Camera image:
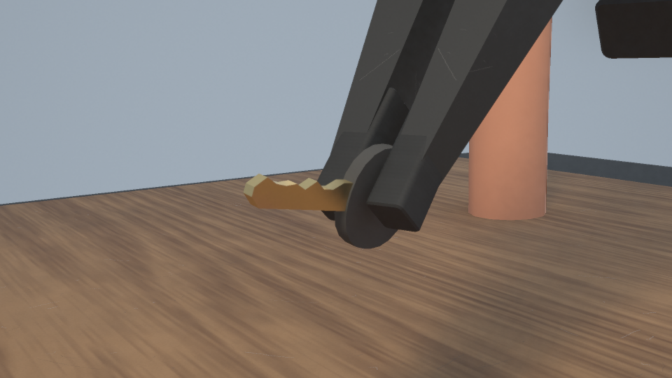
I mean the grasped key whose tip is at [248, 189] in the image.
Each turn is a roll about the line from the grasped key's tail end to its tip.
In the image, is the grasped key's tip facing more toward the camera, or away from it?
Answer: toward
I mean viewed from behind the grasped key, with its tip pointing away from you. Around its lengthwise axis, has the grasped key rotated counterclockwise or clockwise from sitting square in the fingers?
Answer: counterclockwise
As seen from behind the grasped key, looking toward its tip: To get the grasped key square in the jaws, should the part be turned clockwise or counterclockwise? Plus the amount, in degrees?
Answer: 14 degrees clockwise
